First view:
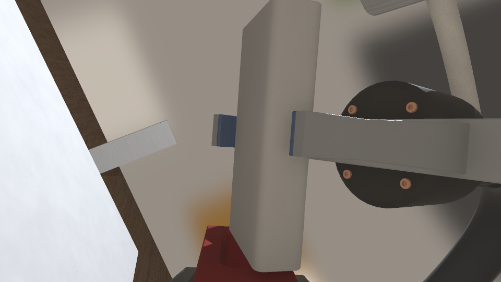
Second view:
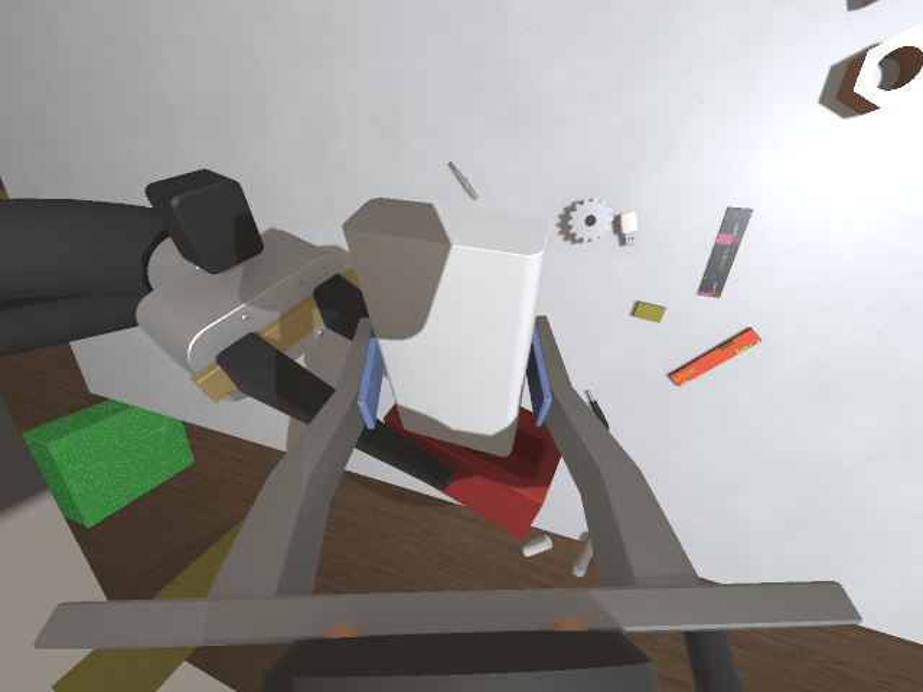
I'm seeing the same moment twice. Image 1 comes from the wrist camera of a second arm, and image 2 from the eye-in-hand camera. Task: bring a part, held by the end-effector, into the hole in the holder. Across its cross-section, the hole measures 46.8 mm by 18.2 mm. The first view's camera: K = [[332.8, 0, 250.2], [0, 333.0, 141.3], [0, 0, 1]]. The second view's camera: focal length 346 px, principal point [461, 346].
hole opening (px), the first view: [246, 245]
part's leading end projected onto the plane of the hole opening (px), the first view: [259, 255]
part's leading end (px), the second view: [459, 425]
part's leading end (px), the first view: [260, 245]

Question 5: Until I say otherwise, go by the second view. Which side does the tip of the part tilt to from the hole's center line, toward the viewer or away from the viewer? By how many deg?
toward, 1°

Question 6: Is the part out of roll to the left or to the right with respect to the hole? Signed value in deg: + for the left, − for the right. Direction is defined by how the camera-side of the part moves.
-12

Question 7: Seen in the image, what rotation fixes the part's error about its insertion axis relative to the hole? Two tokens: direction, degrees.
clockwise 12
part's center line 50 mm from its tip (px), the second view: [453, 341]
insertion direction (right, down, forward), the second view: [-0.01, 0.66, 0.75]
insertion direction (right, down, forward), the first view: [-0.07, 1.00, 0.01]
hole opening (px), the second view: [487, 432]

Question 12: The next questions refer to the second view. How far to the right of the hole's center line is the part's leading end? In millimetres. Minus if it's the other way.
-12

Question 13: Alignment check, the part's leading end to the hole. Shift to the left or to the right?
right
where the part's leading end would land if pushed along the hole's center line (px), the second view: [459, 429]
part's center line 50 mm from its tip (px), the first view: [269, 120]
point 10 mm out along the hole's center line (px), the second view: [489, 420]
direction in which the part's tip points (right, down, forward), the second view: [0.03, 0.68, 0.73]

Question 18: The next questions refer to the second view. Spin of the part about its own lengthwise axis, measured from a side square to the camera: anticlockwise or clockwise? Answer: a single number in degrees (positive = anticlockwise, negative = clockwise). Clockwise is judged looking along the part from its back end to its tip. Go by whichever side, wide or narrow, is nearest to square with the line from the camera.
-21

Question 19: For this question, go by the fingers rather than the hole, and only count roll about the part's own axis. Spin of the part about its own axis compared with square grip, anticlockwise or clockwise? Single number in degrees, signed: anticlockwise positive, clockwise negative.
-19
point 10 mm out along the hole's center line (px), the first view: [248, 222]
